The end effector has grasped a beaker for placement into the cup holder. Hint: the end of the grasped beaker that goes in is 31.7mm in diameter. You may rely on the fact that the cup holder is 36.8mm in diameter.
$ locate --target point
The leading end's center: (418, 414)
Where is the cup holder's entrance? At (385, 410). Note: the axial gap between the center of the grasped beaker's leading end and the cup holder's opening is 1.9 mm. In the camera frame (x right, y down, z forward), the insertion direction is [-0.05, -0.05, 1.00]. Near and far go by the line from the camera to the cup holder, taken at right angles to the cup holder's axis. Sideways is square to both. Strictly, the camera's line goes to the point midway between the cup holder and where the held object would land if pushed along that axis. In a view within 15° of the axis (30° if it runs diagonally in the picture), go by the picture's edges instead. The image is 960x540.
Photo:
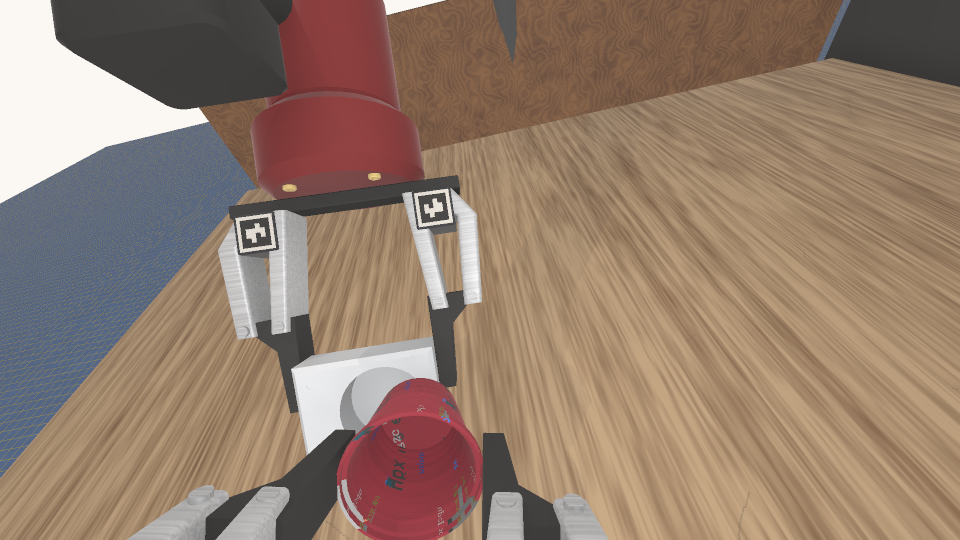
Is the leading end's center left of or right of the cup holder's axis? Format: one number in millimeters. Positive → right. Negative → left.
13.6
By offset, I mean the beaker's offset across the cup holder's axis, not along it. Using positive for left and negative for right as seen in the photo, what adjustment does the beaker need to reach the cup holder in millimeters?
+13.6 mm
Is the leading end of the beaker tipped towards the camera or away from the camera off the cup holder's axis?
towards
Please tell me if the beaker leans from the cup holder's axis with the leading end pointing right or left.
left
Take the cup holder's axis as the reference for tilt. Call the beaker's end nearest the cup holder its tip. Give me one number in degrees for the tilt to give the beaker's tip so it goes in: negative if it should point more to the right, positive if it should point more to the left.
-6°
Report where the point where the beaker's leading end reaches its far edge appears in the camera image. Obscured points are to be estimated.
(405, 448)
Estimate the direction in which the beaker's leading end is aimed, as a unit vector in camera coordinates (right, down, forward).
[-0.13, -0.12, 0.98]
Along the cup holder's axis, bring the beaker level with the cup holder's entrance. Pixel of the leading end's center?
(419, 412)
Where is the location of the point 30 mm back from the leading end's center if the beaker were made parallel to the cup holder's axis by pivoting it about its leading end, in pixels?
(406, 459)
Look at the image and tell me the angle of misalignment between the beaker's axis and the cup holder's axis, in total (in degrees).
6 deg
